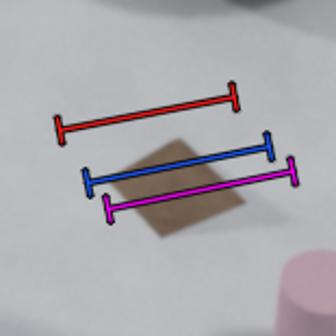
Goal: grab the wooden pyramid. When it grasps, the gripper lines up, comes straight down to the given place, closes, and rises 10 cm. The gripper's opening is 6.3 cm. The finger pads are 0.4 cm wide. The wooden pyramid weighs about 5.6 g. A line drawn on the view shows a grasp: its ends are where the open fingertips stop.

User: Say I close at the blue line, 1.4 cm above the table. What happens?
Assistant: It slips out of the fingers as they lift.
